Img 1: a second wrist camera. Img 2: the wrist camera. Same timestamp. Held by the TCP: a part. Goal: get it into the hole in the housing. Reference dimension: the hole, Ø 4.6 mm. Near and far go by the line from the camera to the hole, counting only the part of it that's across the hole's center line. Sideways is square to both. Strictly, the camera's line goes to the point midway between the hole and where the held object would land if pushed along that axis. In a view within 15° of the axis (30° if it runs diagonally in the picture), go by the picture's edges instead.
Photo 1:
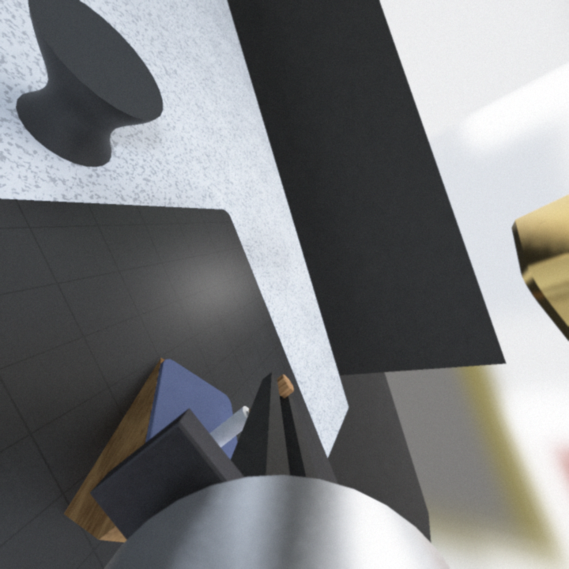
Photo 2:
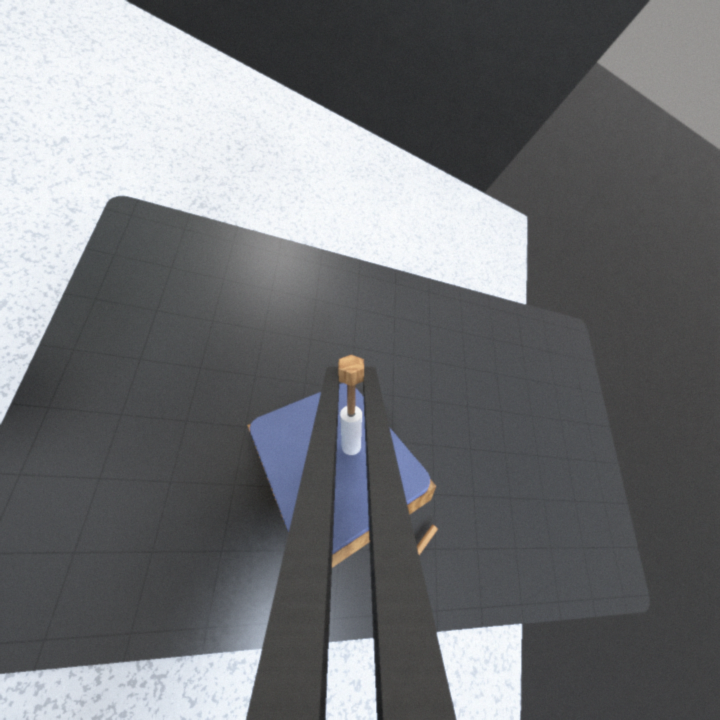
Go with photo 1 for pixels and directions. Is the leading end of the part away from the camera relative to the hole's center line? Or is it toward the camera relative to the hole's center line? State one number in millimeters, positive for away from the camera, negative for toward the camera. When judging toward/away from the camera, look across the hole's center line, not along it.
-0.1
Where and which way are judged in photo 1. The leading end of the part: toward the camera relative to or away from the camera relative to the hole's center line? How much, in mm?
Toward, 0.1 mm
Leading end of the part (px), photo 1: [250, 412]
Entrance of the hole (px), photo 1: [248, 414]
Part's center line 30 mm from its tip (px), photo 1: [284, 385]
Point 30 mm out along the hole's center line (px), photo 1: [282, 386]
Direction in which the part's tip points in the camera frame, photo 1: [-0.78, 0.62, 0.00]
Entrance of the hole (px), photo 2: [351, 413]
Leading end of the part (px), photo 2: [351, 411]
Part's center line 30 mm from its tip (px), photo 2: [351, 368]
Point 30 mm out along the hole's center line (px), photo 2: [351, 371]
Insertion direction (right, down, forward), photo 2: [0.00, 0.77, 0.64]
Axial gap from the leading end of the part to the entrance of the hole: 1.9 mm
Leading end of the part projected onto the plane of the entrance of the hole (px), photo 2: [351, 413]
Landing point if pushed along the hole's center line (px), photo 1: [248, 414]
